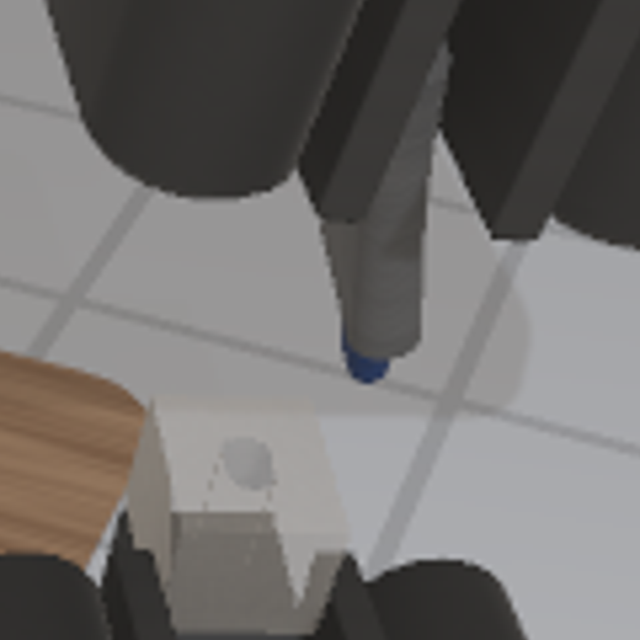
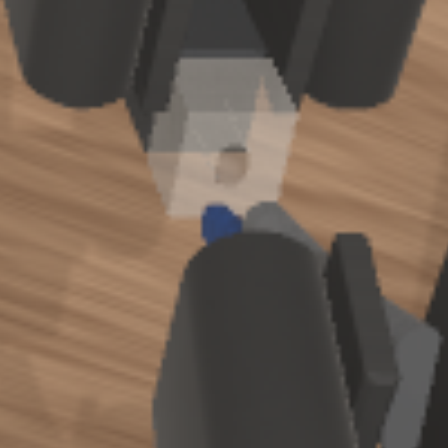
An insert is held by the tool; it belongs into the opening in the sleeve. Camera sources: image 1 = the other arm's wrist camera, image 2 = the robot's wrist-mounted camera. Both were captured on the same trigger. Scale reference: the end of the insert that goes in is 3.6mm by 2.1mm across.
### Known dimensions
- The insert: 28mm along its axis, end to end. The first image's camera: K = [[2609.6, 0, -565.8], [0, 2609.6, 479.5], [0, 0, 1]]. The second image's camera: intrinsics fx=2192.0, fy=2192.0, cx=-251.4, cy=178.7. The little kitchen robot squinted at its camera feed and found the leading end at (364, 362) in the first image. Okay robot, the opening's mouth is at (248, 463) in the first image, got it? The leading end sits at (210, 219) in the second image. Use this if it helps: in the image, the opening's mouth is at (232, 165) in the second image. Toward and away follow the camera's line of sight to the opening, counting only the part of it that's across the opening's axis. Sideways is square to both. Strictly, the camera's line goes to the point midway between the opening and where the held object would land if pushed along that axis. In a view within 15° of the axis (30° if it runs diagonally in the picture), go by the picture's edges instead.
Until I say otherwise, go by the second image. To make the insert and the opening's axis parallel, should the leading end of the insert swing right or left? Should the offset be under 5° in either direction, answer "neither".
right

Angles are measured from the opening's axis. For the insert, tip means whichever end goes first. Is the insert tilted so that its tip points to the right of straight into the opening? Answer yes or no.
no

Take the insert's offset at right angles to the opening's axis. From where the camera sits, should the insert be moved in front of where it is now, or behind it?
behind

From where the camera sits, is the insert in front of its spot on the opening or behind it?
in front

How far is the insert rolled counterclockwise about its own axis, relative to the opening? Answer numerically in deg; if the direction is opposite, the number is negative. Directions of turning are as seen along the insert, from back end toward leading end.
0.4

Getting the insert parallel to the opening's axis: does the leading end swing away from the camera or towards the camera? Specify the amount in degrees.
towards, 2.9°
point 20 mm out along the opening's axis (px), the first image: (337, 184)
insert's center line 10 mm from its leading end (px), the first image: (372, 247)
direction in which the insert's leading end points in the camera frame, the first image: [0.25, 0.53, 0.81]
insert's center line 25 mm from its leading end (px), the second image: (388, 372)
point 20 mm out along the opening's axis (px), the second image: (297, 318)
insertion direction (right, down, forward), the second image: [-0.07, -0.58, 0.81]
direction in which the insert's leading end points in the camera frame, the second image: [-0.31, -0.41, 0.86]
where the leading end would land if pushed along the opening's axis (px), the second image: (185, 157)
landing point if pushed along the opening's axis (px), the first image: (325, 475)
